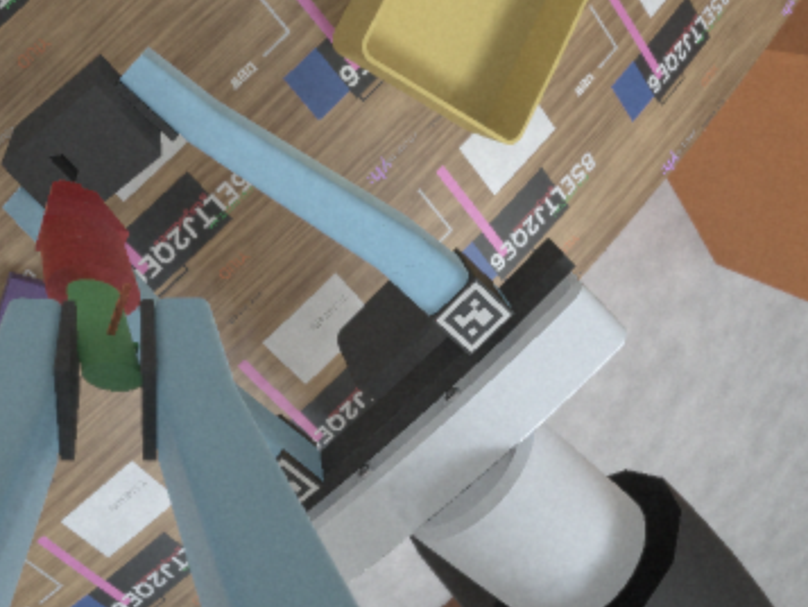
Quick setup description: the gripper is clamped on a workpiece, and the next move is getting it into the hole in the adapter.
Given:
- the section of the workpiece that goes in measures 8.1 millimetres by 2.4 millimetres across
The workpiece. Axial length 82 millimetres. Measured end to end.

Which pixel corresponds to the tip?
(69, 186)
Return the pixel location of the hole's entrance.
(66, 166)
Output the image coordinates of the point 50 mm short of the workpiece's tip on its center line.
(91, 284)
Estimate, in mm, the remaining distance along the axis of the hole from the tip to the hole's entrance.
12.0 mm
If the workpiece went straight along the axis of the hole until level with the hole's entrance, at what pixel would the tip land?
(72, 167)
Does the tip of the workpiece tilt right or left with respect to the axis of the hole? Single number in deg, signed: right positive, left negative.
-8.5
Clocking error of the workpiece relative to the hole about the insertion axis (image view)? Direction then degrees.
CCW 31.2 deg
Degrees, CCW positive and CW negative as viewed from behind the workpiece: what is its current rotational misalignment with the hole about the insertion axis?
31.2°
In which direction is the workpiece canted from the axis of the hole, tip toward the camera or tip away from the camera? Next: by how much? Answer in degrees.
away, 2.1°
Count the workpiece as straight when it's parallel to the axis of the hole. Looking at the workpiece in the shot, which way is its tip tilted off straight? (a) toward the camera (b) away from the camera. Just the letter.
b
